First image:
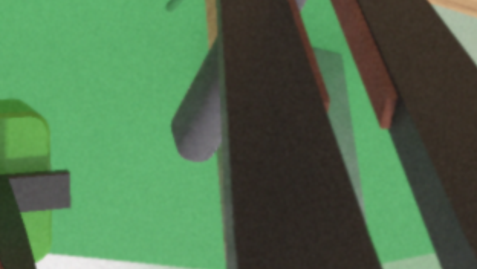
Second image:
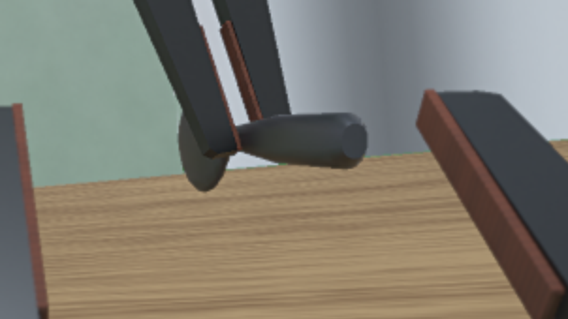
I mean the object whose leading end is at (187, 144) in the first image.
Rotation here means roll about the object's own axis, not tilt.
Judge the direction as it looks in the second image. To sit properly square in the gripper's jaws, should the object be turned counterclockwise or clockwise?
Counterclockwise
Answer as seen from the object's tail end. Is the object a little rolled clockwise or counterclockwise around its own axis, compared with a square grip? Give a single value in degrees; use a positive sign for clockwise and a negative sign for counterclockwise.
-9.9
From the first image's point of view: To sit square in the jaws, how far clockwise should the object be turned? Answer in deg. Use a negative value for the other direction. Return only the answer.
9.9
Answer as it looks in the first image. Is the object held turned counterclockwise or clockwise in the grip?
Counterclockwise
